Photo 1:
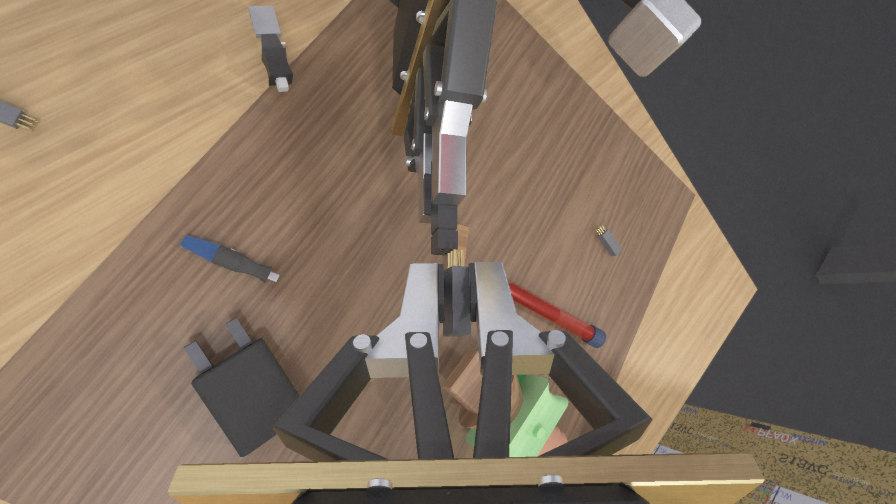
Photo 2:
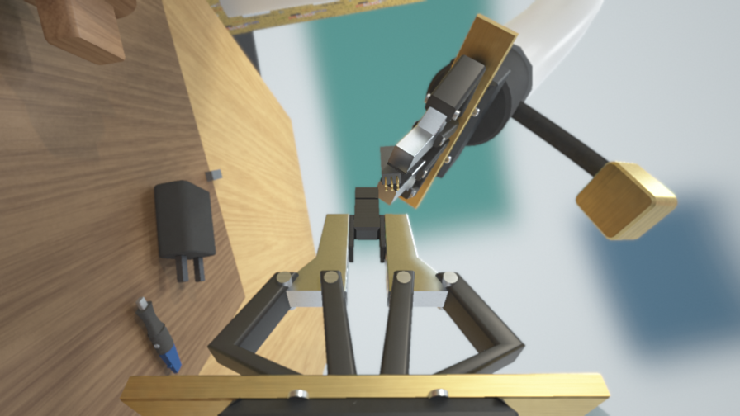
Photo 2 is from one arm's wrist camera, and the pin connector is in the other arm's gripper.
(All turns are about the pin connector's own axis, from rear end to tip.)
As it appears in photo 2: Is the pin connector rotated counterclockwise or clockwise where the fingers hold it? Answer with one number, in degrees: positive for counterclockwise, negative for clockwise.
+22.6
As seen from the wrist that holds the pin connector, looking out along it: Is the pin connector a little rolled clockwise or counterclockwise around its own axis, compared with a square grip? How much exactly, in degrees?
clockwise, 22.6 degrees
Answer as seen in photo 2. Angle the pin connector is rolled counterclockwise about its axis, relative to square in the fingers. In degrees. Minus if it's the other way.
+22.6
